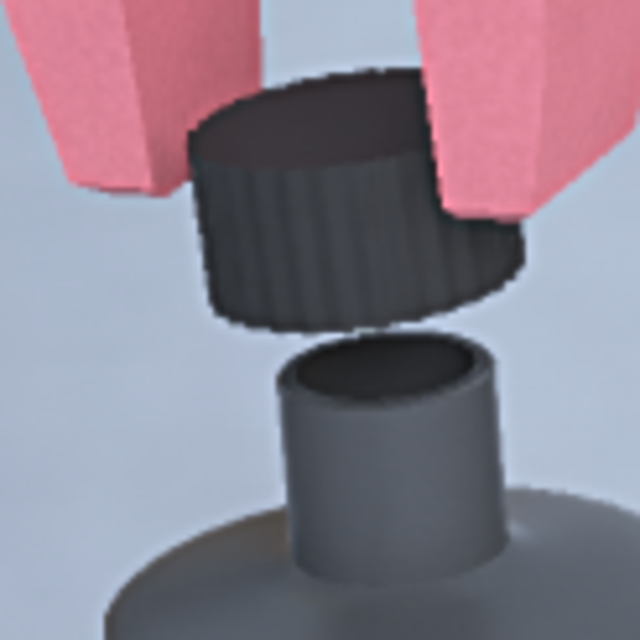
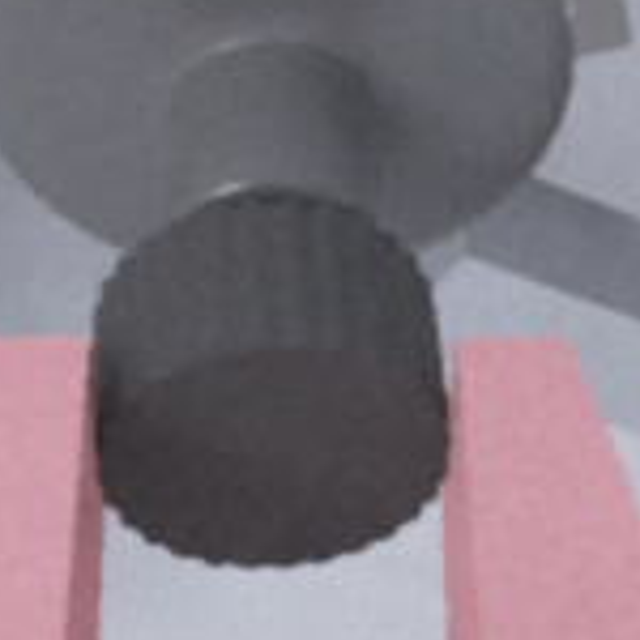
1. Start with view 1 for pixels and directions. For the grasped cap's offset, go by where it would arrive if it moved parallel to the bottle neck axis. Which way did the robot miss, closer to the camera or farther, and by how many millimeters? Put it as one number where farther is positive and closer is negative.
-2.9 mm

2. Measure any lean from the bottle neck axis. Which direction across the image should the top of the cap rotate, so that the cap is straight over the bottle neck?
Right

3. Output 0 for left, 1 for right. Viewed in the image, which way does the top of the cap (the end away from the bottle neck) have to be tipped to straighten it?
1

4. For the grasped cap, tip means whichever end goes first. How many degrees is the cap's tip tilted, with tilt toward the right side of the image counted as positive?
3°

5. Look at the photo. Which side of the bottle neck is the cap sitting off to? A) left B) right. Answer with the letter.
A

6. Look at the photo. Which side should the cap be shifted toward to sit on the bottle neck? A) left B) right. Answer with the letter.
B

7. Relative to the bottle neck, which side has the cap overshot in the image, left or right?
Left
